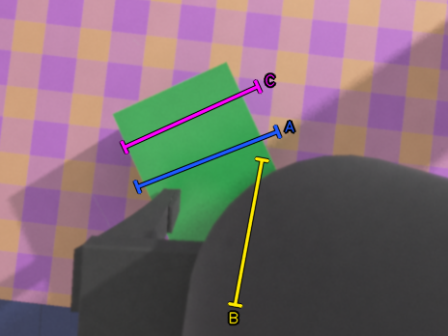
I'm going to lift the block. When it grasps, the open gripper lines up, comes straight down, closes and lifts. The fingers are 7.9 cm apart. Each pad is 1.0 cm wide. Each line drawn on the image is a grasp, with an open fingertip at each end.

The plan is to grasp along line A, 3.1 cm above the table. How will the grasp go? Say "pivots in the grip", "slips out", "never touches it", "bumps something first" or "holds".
holds
